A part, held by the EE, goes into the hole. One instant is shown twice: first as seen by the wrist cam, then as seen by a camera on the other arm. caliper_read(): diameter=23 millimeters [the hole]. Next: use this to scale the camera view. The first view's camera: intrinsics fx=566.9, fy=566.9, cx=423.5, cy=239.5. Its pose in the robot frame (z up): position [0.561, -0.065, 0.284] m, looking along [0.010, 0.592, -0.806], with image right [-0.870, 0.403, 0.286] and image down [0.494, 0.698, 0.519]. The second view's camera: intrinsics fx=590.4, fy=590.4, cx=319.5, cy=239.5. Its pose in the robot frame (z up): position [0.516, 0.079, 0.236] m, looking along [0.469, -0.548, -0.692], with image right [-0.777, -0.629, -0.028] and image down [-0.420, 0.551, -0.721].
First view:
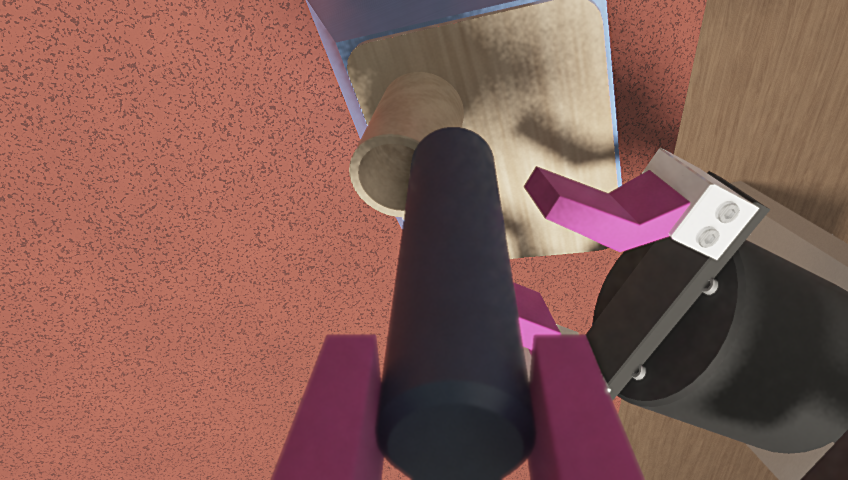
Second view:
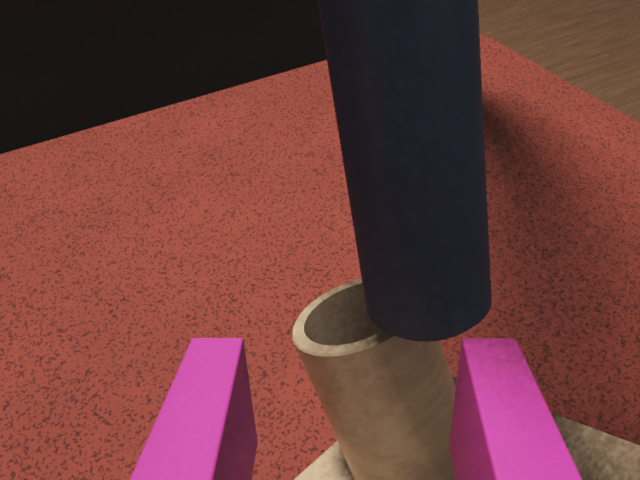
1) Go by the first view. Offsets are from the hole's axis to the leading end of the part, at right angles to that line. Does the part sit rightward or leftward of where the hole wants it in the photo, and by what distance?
Rightward, 13 mm
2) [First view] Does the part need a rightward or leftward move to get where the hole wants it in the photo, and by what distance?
Leftward, 13 mm
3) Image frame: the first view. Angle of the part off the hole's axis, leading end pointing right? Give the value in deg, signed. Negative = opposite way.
-6
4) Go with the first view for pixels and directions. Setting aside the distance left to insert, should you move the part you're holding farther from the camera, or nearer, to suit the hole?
Farther
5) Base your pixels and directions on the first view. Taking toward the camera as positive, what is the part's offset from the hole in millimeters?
12 mm
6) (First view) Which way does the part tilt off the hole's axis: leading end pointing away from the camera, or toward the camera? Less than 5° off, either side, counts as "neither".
away
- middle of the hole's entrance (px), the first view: [396, 178]
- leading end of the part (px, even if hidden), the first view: [452, 163]
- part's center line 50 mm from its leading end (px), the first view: [453, 270]
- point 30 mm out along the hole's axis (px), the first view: [371, 246]
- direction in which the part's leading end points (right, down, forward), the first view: [0.04, -0.54, 0.84]
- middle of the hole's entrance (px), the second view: [356, 310]
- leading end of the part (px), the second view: [428, 310]
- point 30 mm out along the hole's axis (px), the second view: [304, 178]
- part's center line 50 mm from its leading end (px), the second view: [399, 26]
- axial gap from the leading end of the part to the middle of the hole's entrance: 2 mm
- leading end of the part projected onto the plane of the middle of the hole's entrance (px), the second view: [431, 319]
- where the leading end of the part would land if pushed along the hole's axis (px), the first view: [453, 159]
